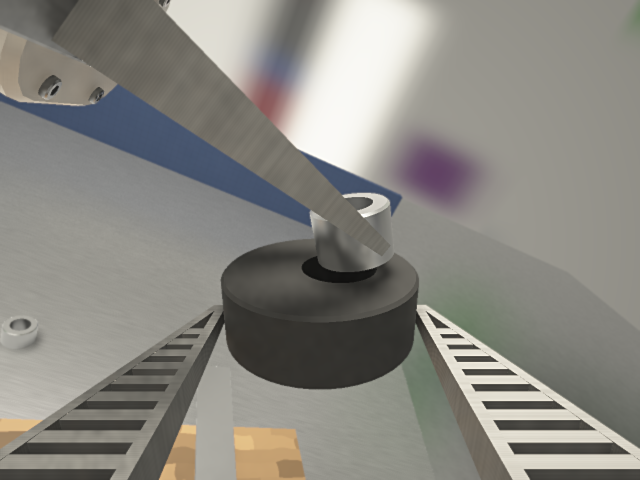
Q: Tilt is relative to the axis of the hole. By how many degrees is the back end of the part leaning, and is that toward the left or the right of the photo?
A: 9°, toward the left.
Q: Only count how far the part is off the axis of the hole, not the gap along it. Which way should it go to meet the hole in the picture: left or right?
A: Left
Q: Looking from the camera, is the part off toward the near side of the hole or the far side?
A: Near side
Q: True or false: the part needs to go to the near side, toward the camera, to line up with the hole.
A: False
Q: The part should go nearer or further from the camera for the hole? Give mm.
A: Further, 2.1 mm.
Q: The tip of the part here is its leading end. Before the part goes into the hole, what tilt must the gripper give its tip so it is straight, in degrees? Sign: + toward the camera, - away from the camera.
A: +4°
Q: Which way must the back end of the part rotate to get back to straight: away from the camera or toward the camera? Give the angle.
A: Away from the camera, 4°
